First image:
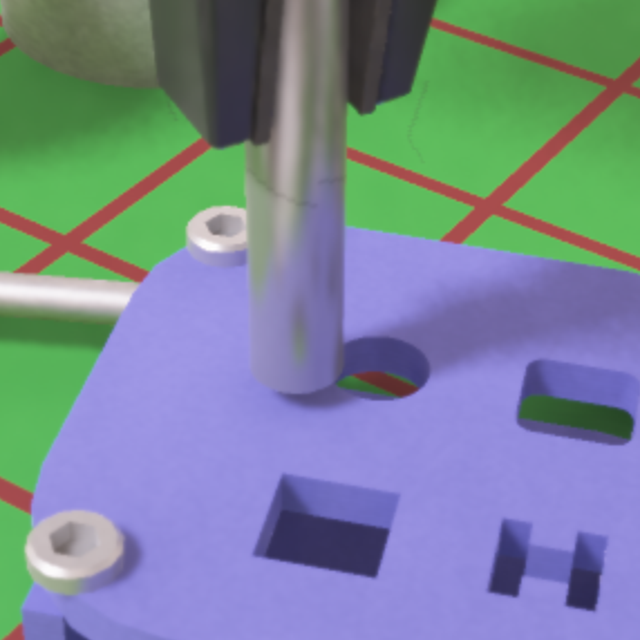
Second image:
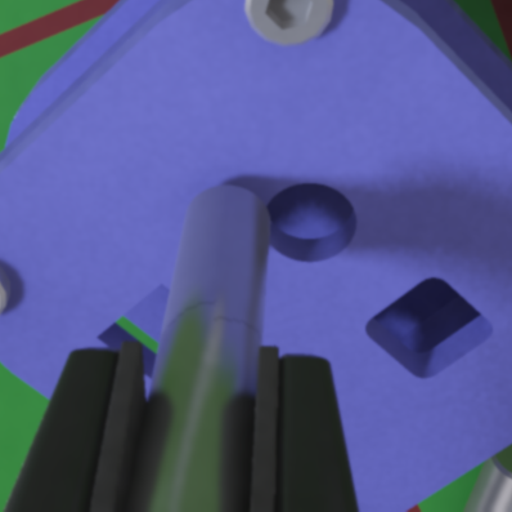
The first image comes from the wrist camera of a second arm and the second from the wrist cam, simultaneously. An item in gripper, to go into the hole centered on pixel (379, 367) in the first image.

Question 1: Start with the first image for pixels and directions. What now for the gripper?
Shift the item 6.4 mm to the right and 2.8 mm away from the viewer. Then push it straight in.
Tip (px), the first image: (296, 369)
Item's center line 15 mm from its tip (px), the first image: (295, 201)
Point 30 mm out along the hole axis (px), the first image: (402, 22)
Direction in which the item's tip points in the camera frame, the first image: [-0.02, 0.78, 0.62]
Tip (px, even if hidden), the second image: (228, 219)
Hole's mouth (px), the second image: (309, 223)
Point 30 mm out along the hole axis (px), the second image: (312, 497)
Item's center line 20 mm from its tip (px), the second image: (207, 375)
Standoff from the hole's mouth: 1.7 mm
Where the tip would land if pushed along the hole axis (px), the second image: (229, 208)
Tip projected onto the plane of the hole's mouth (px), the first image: (296, 386)
